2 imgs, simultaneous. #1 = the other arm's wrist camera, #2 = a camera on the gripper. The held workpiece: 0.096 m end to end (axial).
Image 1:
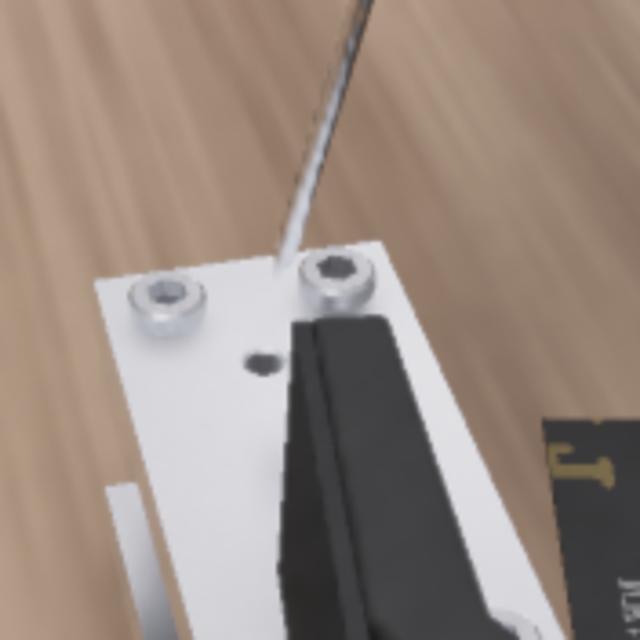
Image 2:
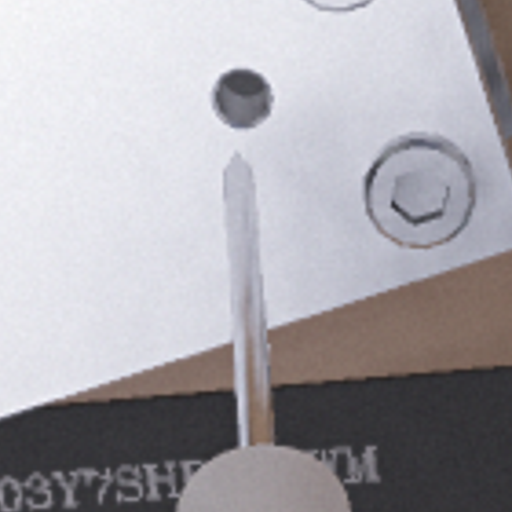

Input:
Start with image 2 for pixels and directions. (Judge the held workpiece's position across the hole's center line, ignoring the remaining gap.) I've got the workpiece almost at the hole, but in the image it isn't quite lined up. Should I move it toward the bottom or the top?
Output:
top
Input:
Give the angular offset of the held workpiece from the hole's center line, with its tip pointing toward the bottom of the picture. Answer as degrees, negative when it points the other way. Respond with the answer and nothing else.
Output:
-13
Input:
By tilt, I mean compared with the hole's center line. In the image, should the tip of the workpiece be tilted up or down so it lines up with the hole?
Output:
down
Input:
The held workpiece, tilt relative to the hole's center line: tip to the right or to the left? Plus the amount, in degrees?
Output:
left, 4 deg
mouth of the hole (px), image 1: [263, 361]
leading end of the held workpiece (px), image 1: [276, 281]
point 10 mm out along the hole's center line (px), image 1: [264, 266]
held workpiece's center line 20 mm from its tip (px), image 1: [340, 69]
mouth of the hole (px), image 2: [242, 98]
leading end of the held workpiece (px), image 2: [236, 152]
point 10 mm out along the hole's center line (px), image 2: [235, 143]
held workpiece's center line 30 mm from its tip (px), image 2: [257, 436]
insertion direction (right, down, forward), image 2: [0.00, -0.47, 0.88]
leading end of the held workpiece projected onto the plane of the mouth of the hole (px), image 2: [242, 114]
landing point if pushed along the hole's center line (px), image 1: [274, 362]
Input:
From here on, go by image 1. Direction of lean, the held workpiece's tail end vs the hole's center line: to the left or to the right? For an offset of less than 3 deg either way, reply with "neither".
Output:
right
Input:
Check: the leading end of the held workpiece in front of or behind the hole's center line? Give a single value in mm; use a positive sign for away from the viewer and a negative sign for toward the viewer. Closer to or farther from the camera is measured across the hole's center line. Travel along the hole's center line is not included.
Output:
-0.1
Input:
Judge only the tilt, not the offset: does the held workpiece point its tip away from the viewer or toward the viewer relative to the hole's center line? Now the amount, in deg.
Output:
toward, 3 deg
